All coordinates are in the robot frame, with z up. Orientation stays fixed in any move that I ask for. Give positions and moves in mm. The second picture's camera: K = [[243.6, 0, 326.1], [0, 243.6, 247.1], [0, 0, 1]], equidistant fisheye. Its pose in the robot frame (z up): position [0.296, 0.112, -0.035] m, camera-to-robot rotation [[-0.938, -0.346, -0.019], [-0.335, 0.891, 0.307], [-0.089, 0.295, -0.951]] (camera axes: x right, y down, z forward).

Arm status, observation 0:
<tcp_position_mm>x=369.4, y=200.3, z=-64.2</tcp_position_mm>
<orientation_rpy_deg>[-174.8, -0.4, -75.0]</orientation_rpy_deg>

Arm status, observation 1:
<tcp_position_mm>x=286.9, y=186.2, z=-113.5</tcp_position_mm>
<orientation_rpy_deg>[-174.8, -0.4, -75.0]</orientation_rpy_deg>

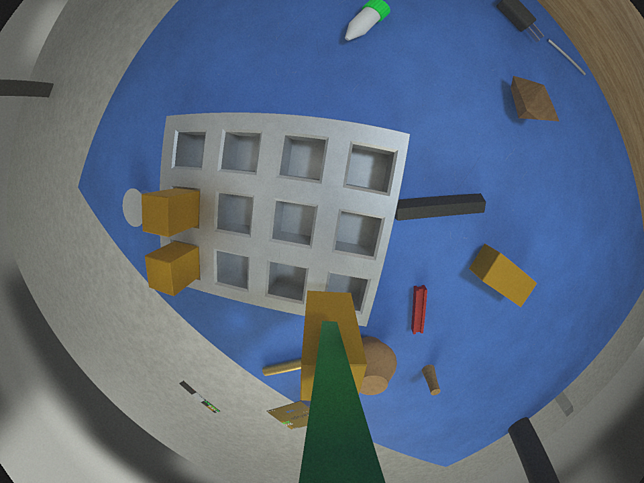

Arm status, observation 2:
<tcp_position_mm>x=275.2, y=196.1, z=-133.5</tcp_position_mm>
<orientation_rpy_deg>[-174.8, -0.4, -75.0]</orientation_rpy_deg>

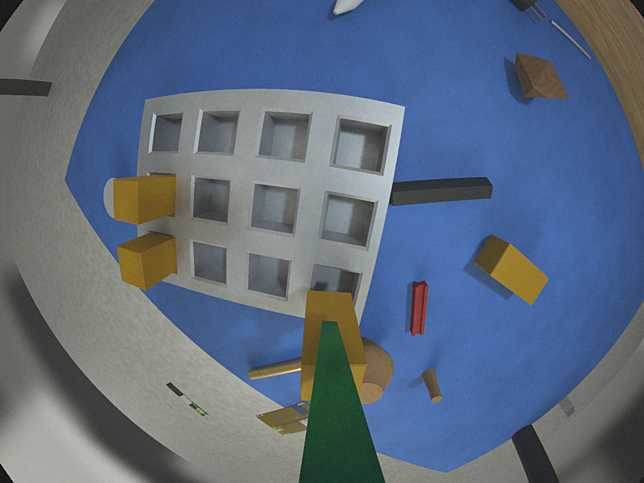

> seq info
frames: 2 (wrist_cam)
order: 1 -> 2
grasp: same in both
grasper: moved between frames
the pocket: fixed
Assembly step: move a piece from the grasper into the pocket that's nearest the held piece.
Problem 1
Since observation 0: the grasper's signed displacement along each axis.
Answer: x=-94.2, y=-4.2, z=-69.3
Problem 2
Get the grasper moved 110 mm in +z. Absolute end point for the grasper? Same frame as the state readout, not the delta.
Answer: x=275.2, y=196.1, z=-23.5
